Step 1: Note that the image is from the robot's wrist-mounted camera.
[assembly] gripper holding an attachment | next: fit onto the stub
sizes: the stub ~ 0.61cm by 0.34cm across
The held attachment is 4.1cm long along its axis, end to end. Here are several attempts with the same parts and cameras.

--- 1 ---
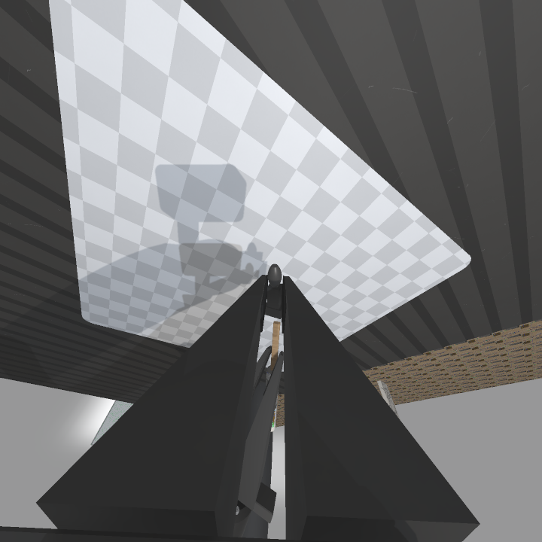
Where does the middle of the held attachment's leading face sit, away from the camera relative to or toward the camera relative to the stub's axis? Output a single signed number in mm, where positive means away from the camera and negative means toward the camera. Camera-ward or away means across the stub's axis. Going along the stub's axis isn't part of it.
-23.1
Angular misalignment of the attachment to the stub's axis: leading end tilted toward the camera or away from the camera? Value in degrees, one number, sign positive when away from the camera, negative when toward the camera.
14.5
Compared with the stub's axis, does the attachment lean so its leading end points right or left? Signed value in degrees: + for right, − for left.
2.7
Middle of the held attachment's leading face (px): (274, 312)
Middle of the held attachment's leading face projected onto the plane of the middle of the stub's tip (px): (273, 341)

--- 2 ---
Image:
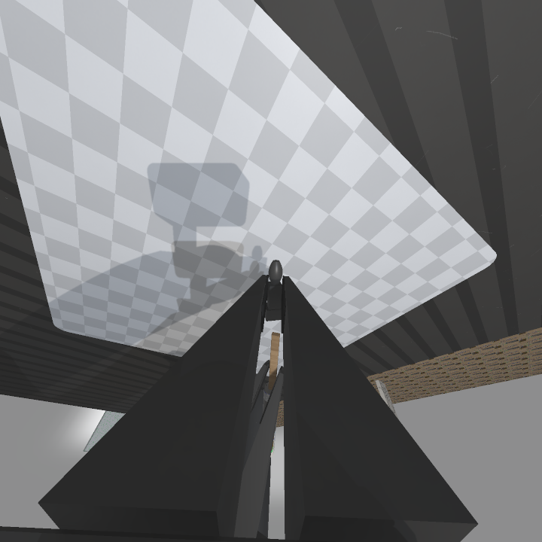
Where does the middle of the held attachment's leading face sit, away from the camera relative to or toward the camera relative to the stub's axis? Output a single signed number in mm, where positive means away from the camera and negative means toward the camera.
-1.5
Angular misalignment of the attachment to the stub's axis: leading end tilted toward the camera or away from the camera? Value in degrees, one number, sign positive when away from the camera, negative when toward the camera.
0.6
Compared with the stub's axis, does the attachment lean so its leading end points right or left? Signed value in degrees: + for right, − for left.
0.7
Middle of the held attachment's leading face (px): (273, 316)
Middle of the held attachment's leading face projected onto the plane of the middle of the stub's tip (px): (272, 335)

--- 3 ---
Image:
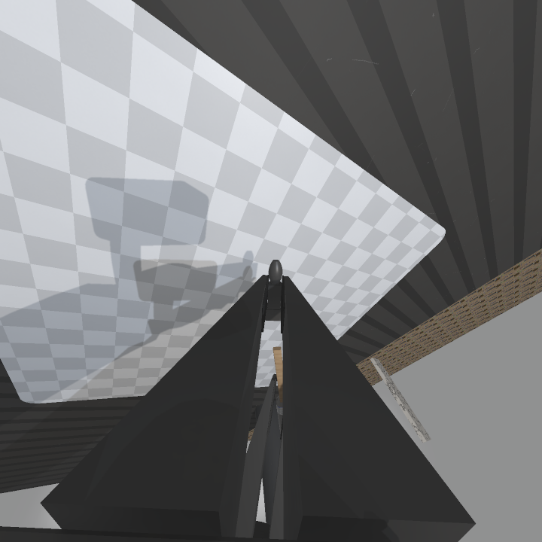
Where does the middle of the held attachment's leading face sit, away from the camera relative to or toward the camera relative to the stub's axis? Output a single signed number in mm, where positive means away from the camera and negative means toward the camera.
-1.3
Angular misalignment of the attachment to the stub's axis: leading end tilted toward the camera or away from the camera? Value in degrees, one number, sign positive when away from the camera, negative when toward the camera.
0.9
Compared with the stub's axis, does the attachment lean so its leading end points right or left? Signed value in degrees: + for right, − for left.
-8.1
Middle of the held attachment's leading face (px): (273, 317)
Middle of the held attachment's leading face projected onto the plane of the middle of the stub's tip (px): (277, 349)

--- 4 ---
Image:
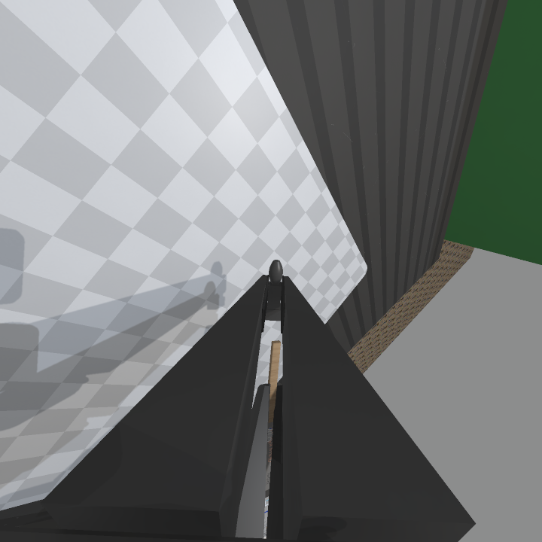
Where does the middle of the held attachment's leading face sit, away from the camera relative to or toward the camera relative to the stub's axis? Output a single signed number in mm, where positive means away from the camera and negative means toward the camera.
3.6
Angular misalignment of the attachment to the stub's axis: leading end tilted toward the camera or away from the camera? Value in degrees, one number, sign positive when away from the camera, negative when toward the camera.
17.6
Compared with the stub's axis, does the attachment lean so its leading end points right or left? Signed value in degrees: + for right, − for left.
1.0
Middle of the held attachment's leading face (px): (273, 316)
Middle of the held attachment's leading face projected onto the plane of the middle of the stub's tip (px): (271, 339)

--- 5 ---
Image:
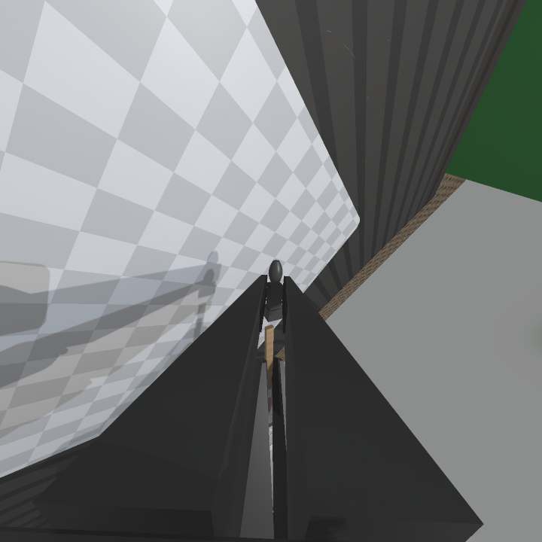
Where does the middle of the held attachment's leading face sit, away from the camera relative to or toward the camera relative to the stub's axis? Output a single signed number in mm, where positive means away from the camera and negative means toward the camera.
1.2
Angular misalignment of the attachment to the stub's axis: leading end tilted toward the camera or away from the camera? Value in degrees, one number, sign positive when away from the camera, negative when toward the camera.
-0.7
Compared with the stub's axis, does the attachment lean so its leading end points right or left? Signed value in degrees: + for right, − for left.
-1.2
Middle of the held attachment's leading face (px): (273, 316)
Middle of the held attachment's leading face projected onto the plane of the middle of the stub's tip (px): (273, 325)

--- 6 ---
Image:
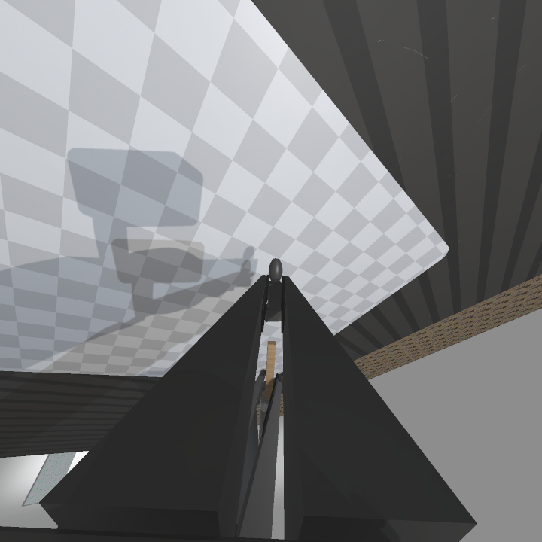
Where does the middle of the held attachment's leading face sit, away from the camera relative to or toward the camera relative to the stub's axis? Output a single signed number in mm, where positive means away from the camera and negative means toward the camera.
1.2
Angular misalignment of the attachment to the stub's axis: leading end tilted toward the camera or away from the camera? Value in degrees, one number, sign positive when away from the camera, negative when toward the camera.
-7.5
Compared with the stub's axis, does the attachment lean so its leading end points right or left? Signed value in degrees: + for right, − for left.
1.1
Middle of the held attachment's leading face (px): (273, 318)
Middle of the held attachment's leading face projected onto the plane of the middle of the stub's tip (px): (272, 341)

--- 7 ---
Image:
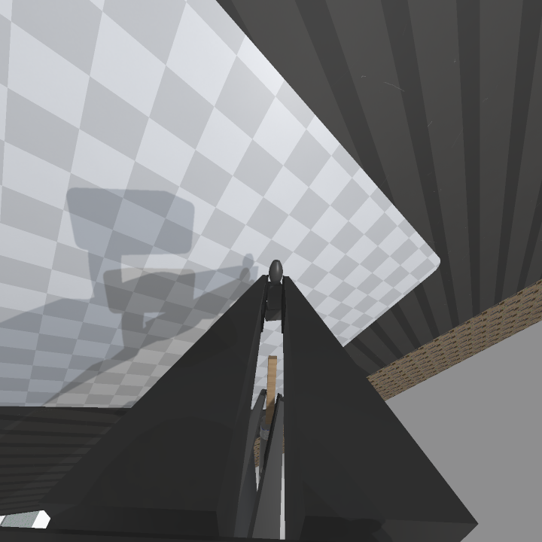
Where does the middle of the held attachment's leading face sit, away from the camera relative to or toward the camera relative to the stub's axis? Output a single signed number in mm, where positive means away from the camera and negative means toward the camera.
10.2
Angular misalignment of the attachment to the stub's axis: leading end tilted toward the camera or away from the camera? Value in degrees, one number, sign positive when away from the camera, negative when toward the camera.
6.9
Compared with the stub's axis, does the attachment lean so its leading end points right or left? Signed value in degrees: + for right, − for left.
-0.7
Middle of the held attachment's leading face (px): (273, 316)
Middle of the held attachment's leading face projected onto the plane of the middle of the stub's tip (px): (271, 347)
